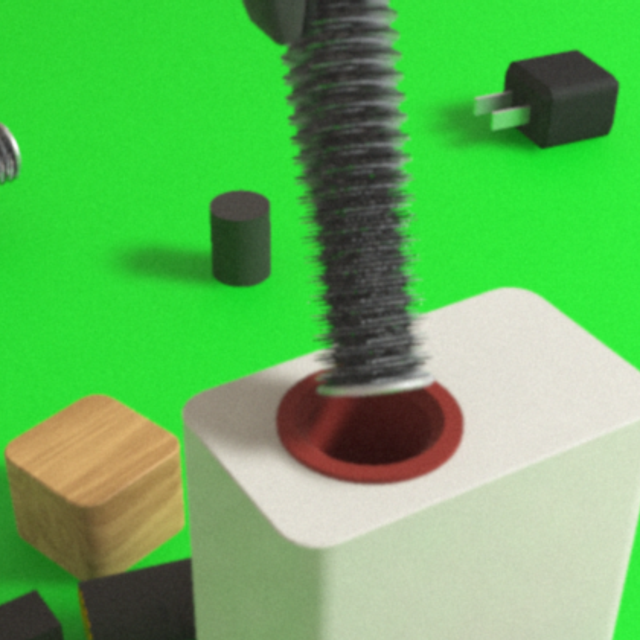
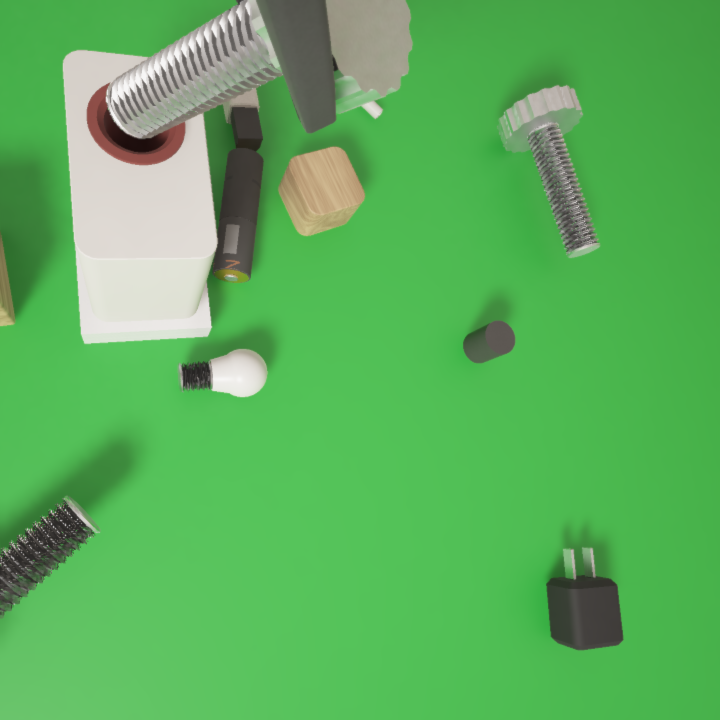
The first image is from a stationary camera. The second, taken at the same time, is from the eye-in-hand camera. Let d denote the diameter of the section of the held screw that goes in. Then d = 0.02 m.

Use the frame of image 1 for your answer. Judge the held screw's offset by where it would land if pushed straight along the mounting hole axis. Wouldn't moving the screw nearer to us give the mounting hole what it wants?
No

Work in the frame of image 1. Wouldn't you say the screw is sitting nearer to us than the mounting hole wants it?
Yes

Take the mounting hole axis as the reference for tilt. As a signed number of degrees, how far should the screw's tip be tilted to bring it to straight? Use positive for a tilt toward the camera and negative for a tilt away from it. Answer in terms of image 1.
-32.6°

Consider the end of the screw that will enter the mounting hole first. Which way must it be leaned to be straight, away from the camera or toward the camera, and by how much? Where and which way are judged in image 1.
Away from the camera, 32.6°

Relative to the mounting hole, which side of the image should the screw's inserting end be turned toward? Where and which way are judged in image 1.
Left

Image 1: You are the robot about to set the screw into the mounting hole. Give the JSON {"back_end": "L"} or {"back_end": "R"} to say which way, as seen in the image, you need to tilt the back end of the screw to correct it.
{"back_end": "R"}

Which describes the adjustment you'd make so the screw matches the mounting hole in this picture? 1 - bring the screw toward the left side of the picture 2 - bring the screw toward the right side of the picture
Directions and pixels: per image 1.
1
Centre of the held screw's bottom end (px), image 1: x=376, y=389
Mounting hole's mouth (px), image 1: x=369, y=417
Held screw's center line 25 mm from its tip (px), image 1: x=359, y=236
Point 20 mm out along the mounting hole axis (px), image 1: x=374, y=318
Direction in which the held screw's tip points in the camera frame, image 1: [0.11, 0.99, 0.11]
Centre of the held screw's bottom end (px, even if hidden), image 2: x=133, y=108
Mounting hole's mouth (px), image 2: x=137, y=120
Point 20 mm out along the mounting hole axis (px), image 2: x=136, y=82
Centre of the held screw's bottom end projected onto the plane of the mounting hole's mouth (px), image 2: x=133, y=120
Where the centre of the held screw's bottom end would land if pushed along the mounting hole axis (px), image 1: x=374, y=421
